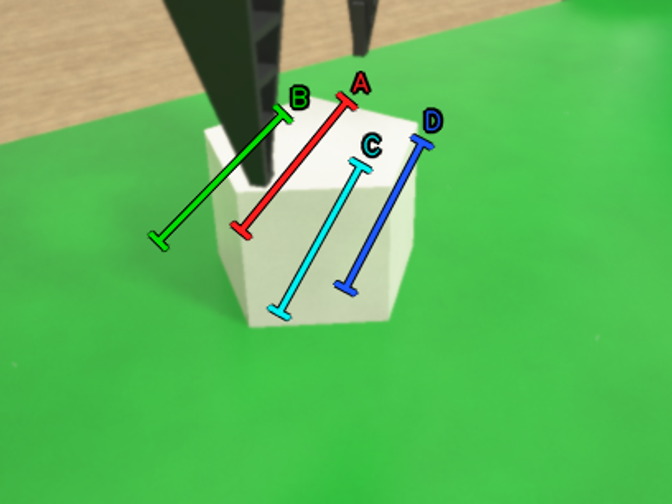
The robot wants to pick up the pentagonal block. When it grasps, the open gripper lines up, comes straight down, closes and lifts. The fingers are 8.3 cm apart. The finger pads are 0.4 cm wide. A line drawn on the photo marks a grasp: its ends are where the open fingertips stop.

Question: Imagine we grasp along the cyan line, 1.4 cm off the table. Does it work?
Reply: Yes
